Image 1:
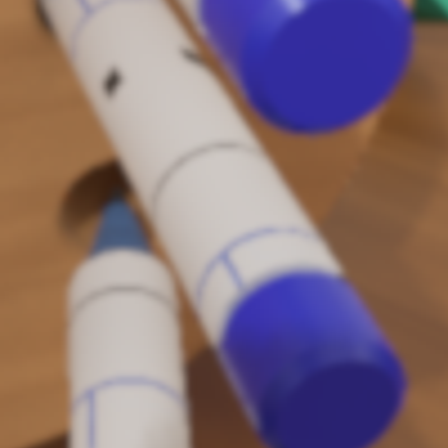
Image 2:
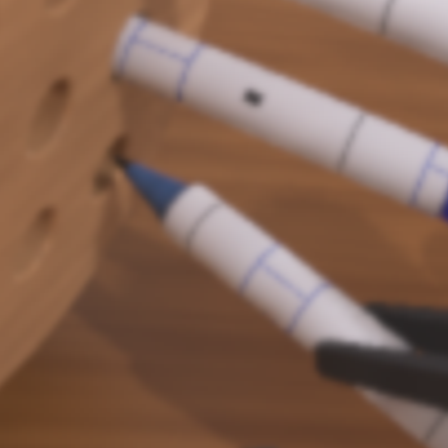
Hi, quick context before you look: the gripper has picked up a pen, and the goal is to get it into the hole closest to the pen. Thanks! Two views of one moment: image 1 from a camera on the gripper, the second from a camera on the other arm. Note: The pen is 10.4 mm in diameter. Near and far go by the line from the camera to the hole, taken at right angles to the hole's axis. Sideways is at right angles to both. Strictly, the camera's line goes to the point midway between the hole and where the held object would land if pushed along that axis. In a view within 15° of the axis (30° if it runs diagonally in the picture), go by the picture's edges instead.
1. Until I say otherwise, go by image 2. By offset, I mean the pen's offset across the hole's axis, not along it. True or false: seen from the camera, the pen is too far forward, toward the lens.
True
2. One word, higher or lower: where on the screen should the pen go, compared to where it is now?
lower
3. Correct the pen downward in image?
Yes
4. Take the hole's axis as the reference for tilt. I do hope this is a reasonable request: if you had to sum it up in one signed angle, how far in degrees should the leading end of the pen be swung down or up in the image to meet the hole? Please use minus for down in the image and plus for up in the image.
-12°
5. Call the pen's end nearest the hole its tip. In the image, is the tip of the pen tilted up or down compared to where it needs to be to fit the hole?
up
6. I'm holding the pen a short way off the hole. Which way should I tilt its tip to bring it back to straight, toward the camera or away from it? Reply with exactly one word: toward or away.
toward
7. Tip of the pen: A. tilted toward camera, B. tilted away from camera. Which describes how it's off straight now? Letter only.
B
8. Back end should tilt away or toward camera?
away
